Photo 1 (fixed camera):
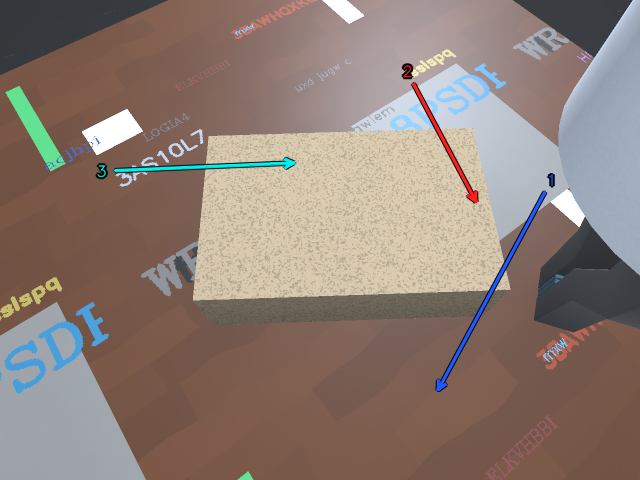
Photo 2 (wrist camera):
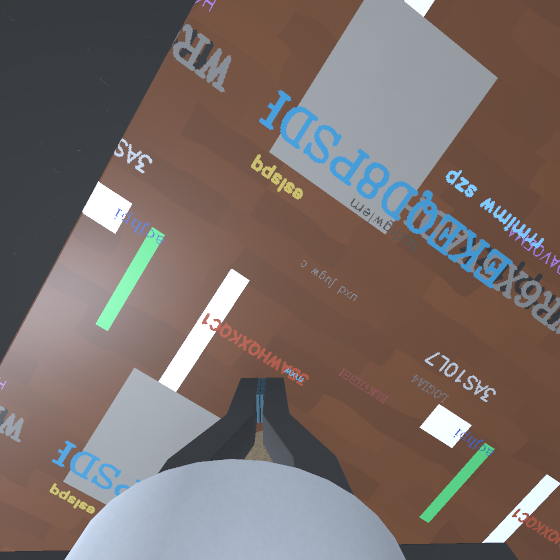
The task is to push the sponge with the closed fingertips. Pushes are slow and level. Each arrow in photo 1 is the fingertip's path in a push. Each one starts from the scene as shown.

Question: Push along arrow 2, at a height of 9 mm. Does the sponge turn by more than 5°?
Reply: Yes.

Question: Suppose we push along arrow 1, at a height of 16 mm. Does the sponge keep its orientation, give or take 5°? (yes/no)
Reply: no
